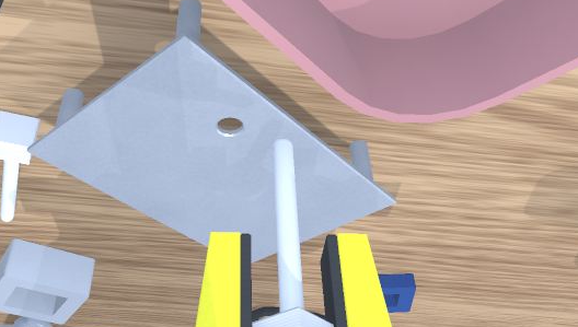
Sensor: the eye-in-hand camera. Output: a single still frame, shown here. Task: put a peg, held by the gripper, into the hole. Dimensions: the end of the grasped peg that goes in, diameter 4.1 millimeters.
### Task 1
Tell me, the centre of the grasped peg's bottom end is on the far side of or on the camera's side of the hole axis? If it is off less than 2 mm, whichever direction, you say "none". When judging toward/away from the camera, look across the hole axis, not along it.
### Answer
Camera's side
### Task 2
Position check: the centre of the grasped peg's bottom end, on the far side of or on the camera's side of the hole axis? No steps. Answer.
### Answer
Camera's side
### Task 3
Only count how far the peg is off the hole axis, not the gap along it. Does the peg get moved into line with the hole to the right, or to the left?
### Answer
left
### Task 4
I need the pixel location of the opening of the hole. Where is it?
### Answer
[230, 127]
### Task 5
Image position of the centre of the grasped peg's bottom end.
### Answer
[282, 139]
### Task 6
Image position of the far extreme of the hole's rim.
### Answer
[230, 135]
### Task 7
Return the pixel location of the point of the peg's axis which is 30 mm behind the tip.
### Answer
[289, 273]
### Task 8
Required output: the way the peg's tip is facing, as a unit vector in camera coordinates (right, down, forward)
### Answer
[0.01, -0.76, 0.65]
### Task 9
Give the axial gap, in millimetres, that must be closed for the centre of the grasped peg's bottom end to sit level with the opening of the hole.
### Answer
7.9 mm
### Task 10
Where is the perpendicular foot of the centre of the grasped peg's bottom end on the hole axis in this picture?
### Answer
[229, 155]
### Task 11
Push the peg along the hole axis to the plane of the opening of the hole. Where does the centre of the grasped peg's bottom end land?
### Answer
[280, 111]
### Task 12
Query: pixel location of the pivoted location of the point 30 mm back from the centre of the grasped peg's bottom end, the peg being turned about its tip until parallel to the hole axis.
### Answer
[289, 273]
